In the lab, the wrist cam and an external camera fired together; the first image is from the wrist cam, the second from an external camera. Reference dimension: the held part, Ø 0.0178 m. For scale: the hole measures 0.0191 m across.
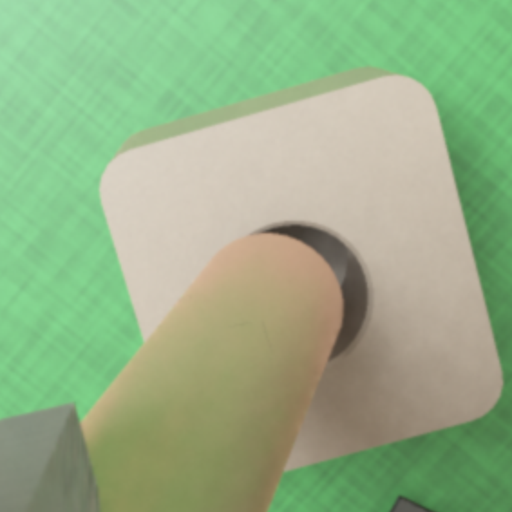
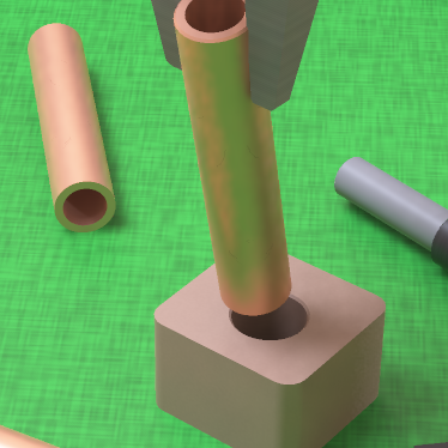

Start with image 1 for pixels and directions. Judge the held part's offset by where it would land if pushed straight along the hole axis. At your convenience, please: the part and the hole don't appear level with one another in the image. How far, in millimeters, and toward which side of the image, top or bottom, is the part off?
Toward the top, 1.3 mm
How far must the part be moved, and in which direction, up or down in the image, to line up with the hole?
1.3 mm down
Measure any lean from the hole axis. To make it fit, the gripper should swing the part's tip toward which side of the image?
Left
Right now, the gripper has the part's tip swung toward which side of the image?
Right
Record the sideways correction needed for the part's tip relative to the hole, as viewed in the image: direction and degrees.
Left, 12.6°
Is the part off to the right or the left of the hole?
It's off to the left.
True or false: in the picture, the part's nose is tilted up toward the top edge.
True
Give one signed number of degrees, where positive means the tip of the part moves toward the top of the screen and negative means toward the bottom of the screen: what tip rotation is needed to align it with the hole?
-5.7
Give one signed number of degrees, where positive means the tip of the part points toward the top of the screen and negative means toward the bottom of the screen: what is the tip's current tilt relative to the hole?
5.7
